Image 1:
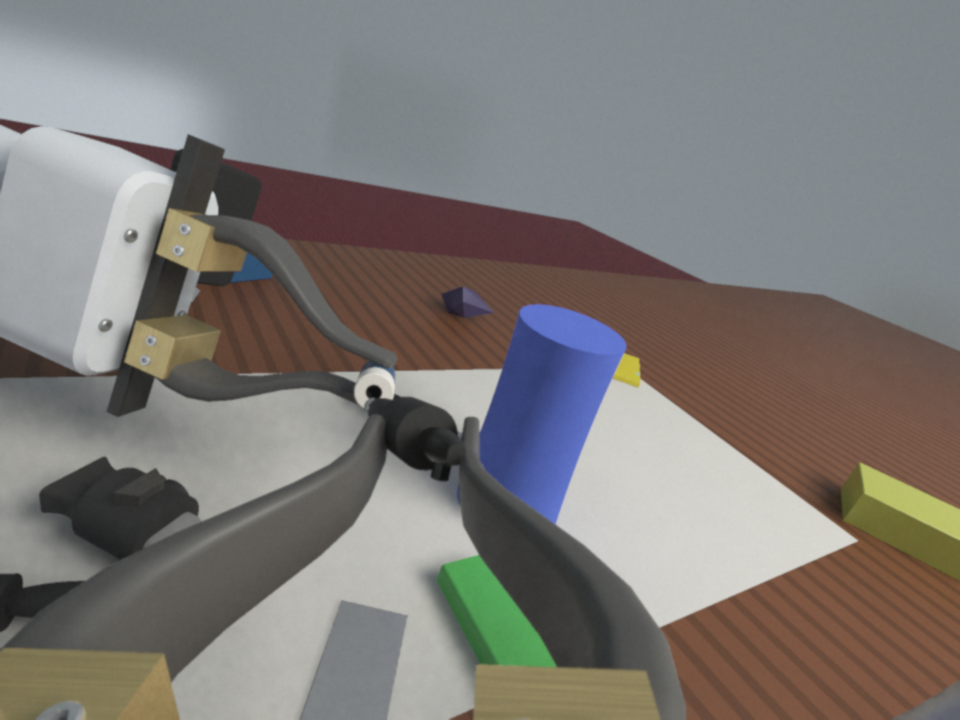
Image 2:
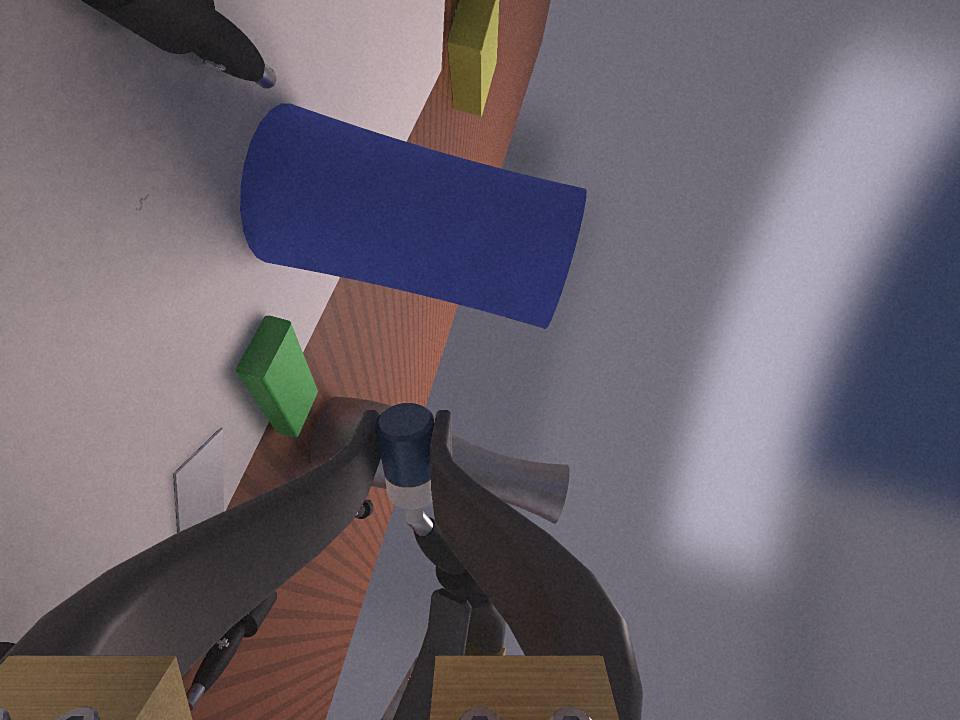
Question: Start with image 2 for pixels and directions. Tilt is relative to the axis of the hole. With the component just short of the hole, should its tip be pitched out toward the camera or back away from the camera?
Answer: Back away from the camera

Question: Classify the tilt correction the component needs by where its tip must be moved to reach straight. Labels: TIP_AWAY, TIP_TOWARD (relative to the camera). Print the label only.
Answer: TIP_AWAY

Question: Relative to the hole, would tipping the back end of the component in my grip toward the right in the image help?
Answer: No

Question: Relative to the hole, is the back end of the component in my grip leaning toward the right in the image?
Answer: Yes

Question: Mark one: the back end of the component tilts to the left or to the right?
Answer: right

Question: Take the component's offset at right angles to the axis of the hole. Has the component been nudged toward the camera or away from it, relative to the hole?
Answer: Away from it

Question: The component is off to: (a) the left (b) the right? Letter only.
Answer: a

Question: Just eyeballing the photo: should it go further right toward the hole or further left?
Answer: It should go further right.
